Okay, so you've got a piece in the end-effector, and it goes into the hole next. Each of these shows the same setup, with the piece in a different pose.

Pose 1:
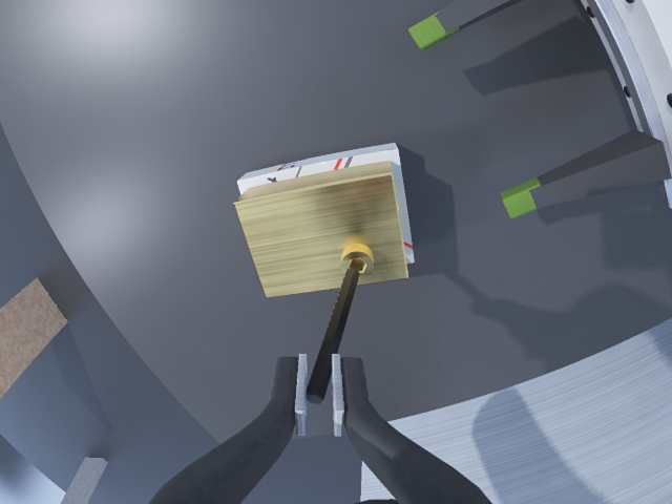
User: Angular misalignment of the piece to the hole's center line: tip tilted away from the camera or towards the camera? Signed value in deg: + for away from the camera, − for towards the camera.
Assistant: -8

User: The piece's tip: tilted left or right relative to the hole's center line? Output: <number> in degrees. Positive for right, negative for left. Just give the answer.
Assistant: +8
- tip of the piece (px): (352, 273)
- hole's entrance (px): (357, 266)
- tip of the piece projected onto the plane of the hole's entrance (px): (353, 265)

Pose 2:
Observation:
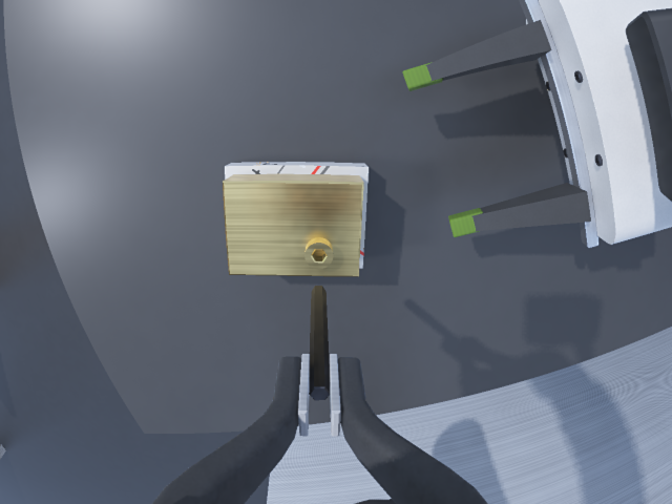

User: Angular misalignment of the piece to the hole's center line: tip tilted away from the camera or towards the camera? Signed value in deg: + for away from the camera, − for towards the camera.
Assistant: -2

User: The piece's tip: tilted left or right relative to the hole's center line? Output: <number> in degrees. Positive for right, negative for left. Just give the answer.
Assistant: -1

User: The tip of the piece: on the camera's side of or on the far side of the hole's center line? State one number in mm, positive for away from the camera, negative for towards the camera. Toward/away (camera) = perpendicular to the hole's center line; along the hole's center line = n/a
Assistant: +4.7
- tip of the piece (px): (318, 291)
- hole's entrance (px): (318, 256)
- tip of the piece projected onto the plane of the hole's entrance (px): (319, 265)

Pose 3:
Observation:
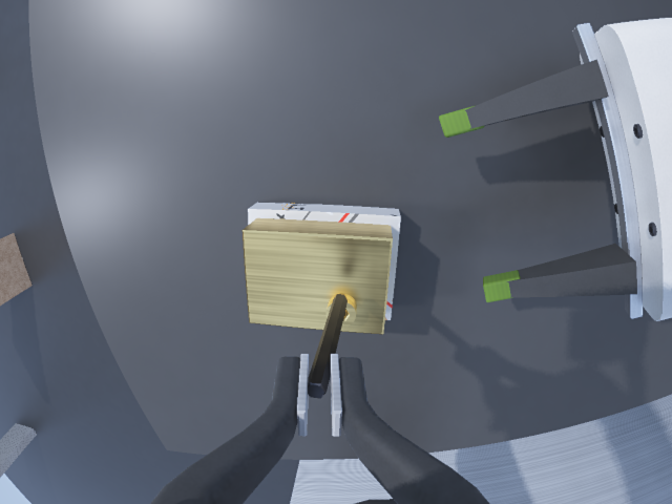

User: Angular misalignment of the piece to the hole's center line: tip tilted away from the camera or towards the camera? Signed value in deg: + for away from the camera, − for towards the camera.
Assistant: +1

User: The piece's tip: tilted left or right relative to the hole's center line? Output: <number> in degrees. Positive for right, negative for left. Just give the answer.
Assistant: +2

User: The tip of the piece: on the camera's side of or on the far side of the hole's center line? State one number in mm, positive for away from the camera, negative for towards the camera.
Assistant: -10.6
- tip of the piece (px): (340, 299)
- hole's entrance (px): (340, 314)
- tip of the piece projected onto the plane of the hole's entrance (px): (342, 291)

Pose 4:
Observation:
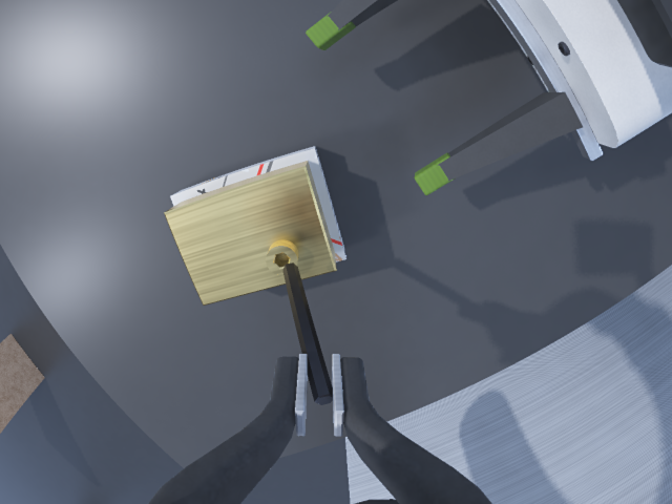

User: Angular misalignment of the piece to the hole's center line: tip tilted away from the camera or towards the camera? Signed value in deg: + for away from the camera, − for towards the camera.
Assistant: -13

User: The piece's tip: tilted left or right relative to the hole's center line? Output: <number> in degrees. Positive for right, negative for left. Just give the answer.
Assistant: -17

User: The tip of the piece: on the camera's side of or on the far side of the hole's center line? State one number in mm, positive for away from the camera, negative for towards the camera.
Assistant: -2.3
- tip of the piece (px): (290, 268)
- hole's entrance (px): (281, 260)
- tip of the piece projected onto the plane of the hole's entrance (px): (292, 258)

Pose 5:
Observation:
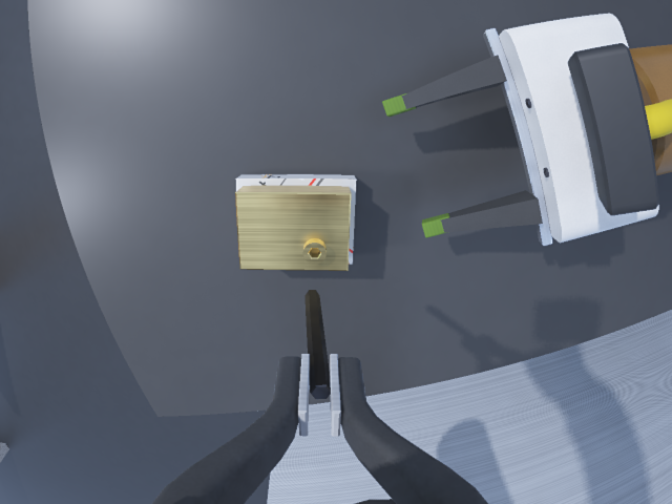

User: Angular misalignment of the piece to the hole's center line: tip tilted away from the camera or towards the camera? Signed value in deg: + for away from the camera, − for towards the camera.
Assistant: +1

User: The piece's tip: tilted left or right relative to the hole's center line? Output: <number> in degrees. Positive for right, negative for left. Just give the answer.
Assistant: -4

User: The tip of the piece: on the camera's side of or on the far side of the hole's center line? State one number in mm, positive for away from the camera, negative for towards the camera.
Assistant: -5.2
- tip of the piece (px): (312, 295)
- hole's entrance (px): (314, 253)
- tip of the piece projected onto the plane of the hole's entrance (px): (315, 244)

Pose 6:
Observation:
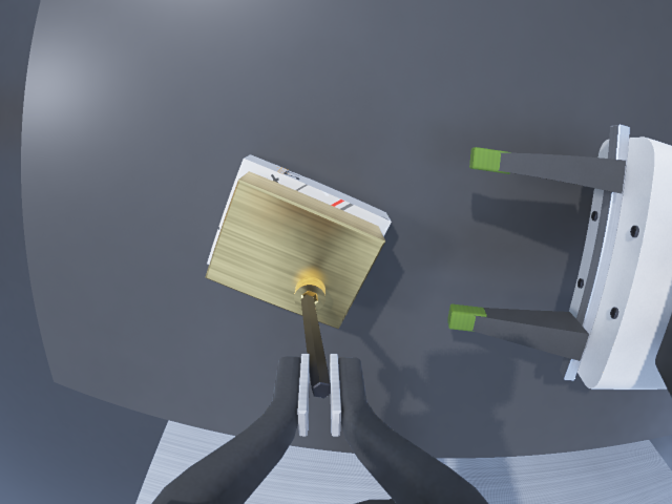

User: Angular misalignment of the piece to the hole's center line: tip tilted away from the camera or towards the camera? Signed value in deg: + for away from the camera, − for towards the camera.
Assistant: +5

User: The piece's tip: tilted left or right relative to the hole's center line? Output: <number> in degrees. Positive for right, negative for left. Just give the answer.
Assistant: -6

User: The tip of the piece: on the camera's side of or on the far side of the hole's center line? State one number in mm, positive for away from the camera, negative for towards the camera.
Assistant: -1.4
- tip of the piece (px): (307, 300)
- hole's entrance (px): (309, 298)
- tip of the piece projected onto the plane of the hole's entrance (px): (308, 295)

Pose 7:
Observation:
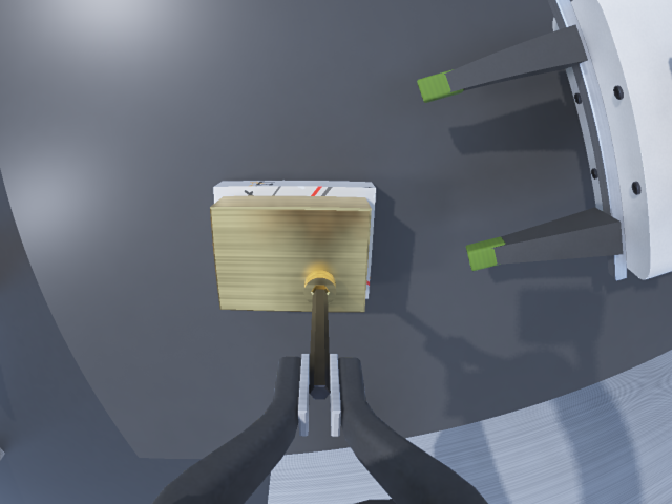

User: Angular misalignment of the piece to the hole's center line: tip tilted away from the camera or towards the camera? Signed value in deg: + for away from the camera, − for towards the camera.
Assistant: 0

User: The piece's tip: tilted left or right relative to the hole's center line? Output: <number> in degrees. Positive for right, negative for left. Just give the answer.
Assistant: 0

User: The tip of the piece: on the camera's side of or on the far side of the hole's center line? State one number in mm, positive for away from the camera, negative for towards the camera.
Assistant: 0.0
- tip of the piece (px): (320, 294)
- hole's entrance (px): (320, 292)
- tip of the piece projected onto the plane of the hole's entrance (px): (320, 292)

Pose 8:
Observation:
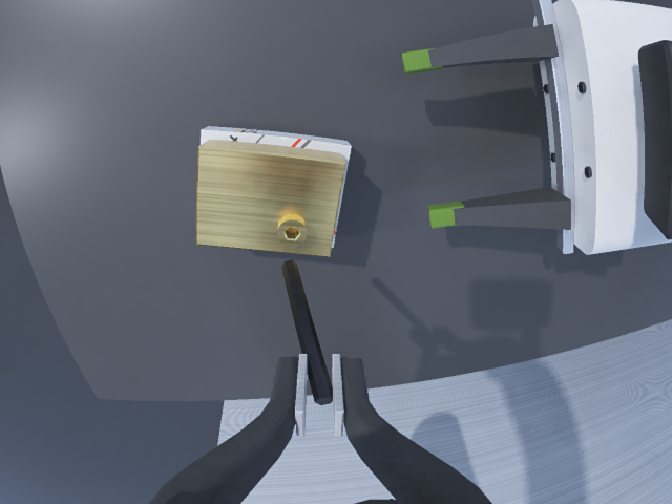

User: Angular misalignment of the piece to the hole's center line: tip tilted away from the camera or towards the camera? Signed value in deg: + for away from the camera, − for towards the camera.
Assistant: -13

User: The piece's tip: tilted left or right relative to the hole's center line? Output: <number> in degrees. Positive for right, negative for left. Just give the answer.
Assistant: -10

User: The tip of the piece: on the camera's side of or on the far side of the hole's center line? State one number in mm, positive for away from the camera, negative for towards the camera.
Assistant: +1.2
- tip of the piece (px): (289, 264)
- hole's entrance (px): (292, 233)
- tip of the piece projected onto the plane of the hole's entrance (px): (289, 236)
